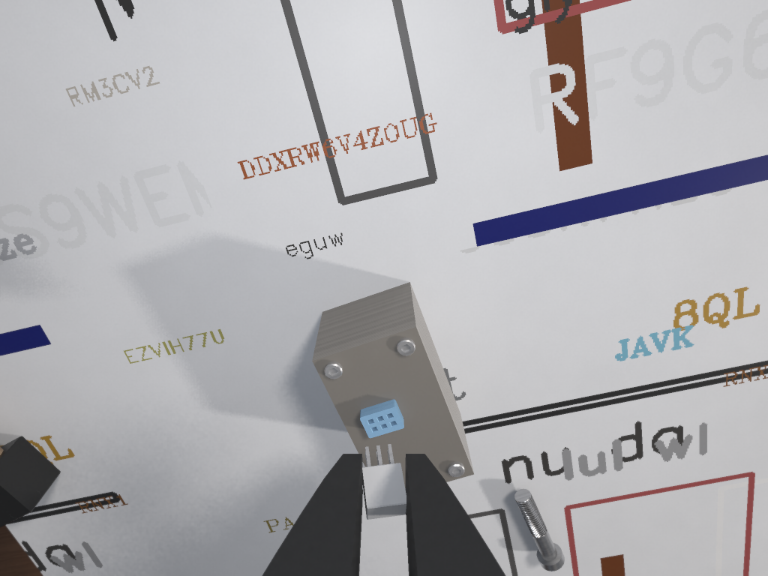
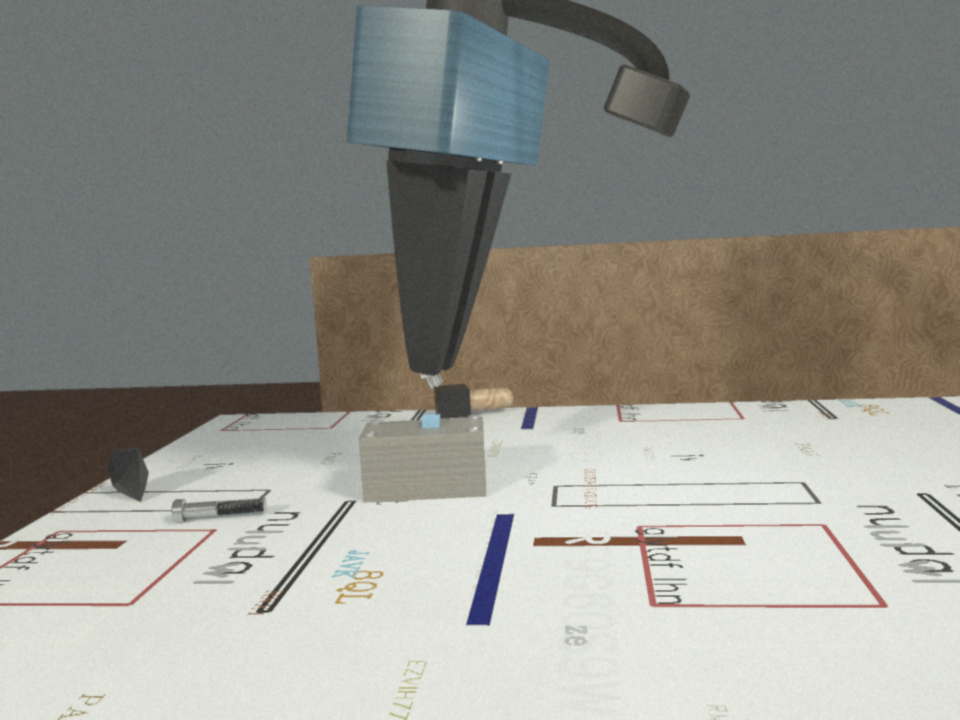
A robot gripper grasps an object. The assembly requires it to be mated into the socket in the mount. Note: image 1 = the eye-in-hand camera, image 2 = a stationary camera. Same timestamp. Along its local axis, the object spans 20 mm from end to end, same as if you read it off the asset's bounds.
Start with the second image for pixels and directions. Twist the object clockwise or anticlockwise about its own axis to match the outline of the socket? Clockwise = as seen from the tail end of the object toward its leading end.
anticlockwise
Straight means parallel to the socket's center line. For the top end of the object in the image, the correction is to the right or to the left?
right
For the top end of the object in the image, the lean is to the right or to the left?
left
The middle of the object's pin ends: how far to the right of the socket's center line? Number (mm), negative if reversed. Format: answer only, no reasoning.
4.7
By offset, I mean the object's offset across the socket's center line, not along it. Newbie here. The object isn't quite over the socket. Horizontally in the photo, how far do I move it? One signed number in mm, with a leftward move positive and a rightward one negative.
+4.7 mm
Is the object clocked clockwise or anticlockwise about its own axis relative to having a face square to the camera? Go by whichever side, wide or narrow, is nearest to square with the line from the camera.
clockwise
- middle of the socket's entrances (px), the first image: (382, 422)
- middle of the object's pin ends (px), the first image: (378, 449)
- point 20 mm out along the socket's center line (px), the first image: (382, 464)
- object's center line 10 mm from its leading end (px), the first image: (382, 479)
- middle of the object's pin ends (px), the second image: (437, 385)
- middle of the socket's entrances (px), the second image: (430, 417)
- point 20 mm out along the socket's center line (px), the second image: (428, 382)
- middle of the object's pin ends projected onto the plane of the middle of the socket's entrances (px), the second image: (439, 416)
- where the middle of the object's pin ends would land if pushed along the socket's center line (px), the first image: (378, 412)
